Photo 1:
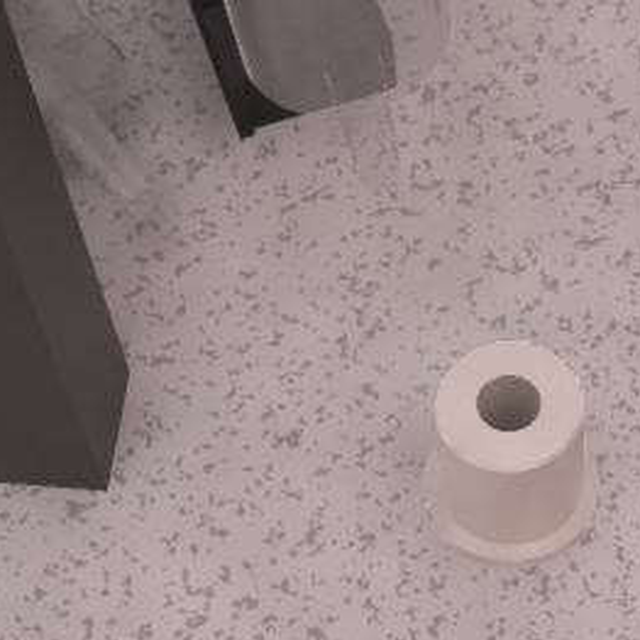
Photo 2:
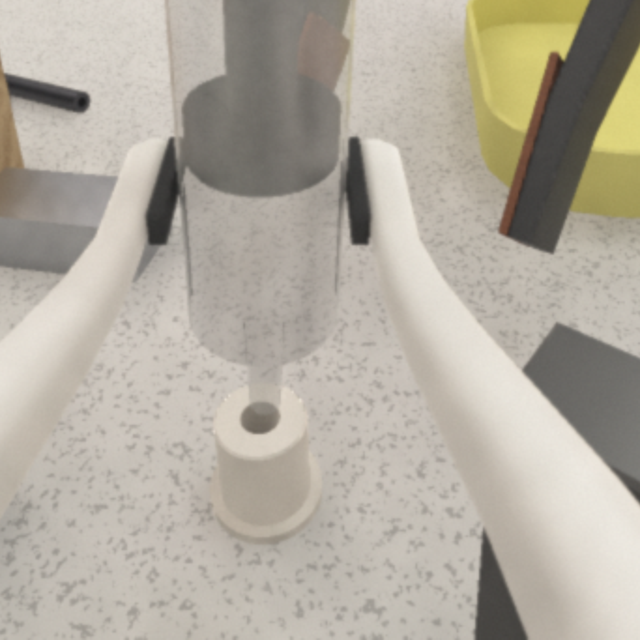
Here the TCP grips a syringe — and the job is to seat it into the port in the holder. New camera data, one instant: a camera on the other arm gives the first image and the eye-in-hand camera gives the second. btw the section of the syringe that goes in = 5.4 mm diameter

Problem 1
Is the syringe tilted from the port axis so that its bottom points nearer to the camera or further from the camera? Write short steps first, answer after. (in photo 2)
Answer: Bottom at [265, 401]
50 mm back along its center line: [261, 82]
If it were straight, that would be at [236, 67]
The difference has a component of 15.2 px nearer to the camera
At about 3.37 px/mm, that's 15.2 / 3.37 = 4.5 mm
Its top leans asin(4.5 / 50) = 5° that way, so its bottom points further from the camera
Final answer: further
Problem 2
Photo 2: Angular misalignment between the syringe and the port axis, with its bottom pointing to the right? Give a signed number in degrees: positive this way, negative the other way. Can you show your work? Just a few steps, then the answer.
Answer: Bottom at [265, 401]
50 mm back along its center line: [261, 82]
If it were straight, that would be at [236, 67]
The difference has a component of 22.6 px to the right
At about 9.13 px/mm, that's 22.6 / 9.13 = 2.5 mm
Its top leans asin(2.5 / 50) = 3° that way, so its bottom points to the left
Final answer: -3
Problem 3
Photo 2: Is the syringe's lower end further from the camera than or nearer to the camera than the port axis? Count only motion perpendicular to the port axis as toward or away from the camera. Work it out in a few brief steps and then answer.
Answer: Photo 2: bottom at [265, 401], port at [260, 417]
Photo 1: bottom at [379, 171], port at [508, 403]
Let g be the gap along the axis, d the offset away from photo 2's camera, and s the offset to the right in photo 2
s ≈ 1.0 mm
In photo 2 it looks 1.9 mm out along the axis: 0.68 g + 0.74 d = 1.9
In photo 1 it looks 22.6 mm out along the axis: 0.55 g - 0.64 d - 0.54 s = 22.6
Solving: g = 21.8 mm, d = -17.4 mm
Final answer: nearer
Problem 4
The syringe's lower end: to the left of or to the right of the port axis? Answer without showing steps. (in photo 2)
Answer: right
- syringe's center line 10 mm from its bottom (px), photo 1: [361, 97]
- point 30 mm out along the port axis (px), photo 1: [502, 221]
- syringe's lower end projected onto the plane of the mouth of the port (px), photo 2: [274, 510]
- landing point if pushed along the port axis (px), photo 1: [395, 306]
